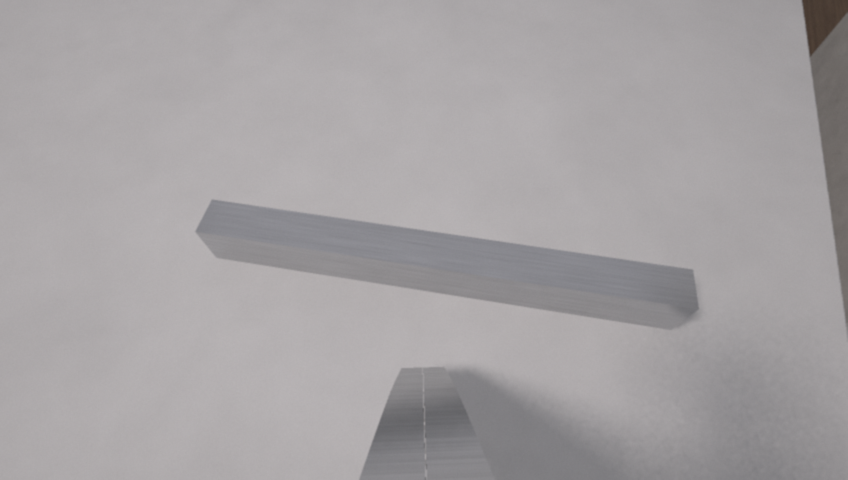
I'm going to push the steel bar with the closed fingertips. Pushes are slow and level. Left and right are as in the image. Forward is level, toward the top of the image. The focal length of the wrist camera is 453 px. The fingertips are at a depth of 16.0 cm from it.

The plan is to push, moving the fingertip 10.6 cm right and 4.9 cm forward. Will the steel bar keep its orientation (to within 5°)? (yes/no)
no
